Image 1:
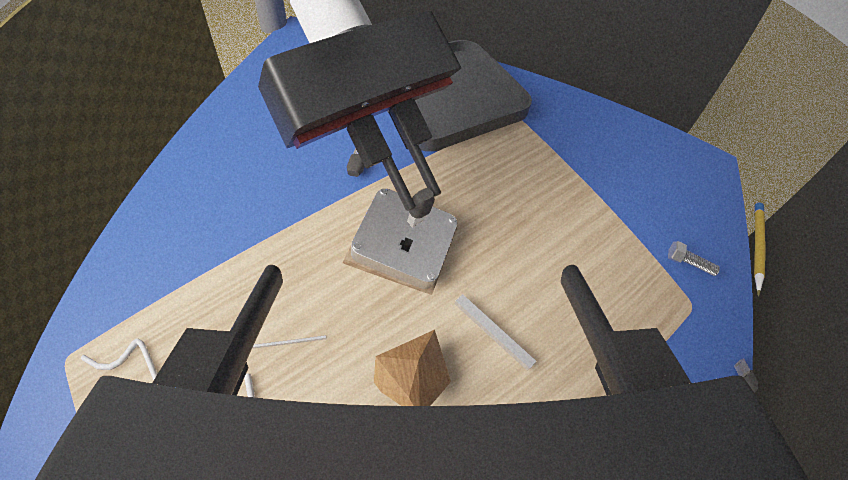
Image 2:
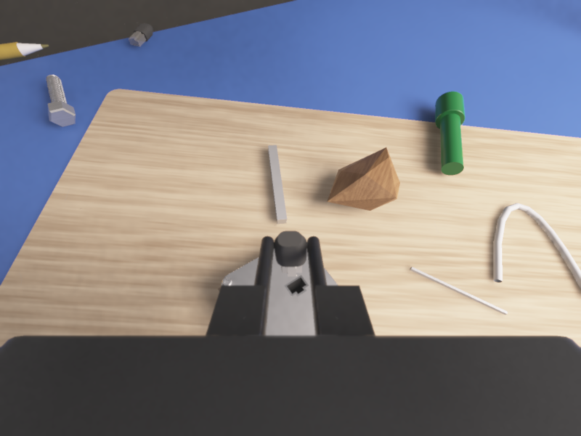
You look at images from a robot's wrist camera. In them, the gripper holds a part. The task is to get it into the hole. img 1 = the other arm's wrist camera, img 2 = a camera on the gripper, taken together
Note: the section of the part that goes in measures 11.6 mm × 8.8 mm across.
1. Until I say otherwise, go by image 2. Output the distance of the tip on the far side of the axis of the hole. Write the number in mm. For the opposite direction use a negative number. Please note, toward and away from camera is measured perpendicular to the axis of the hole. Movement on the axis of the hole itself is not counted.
-2.3
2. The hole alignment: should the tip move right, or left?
right
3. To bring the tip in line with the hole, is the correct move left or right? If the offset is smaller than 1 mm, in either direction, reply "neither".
right
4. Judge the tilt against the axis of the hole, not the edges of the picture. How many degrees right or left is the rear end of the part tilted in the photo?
3° left.
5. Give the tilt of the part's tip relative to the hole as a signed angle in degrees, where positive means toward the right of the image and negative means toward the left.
+3°
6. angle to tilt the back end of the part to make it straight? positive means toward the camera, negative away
-2°
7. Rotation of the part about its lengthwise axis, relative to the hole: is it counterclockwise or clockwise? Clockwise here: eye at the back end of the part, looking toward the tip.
clockwise
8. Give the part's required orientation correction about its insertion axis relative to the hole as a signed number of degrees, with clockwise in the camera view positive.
-33°
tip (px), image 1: (415, 221)
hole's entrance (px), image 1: (407, 244)
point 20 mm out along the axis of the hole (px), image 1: (410, 233)
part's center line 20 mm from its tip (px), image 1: (420, 206)
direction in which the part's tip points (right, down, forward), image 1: [-0.20, 0.50, 0.84]
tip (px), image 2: (292, 267)
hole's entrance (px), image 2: (296, 285)
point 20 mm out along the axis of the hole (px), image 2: (297, 273)
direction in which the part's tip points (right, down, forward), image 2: [0.04, 0.55, 0.84]
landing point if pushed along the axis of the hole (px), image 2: (291, 288)
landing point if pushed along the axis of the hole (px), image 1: (409, 240)
